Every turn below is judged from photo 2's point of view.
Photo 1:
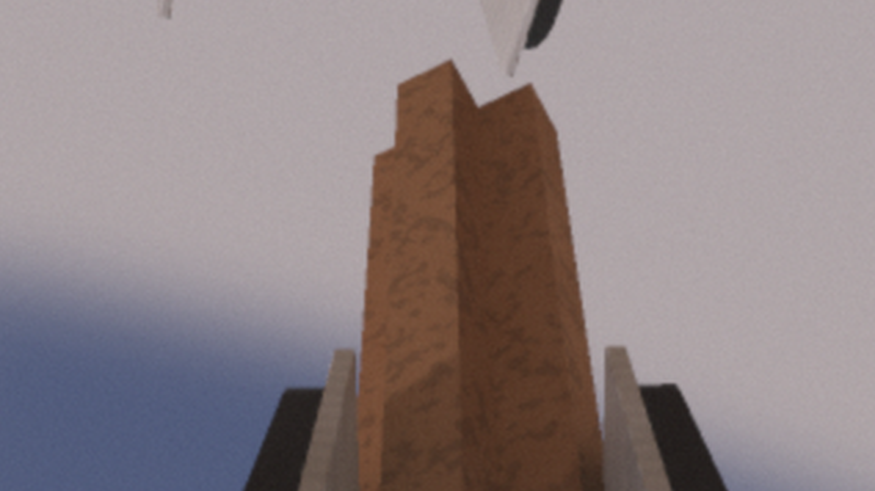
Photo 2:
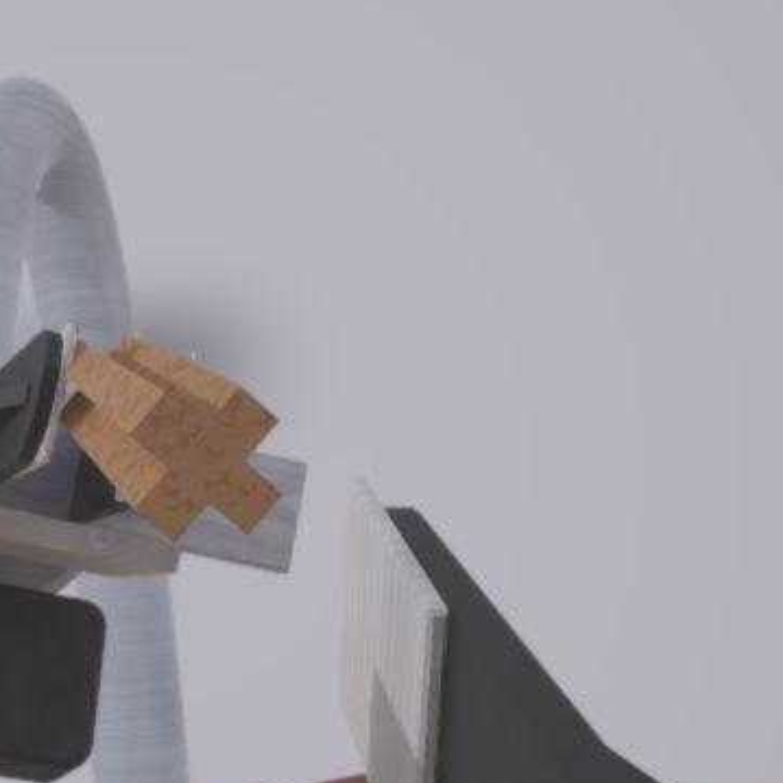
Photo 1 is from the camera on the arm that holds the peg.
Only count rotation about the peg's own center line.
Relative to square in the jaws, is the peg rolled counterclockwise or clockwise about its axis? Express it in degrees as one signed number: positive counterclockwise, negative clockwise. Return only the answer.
-26
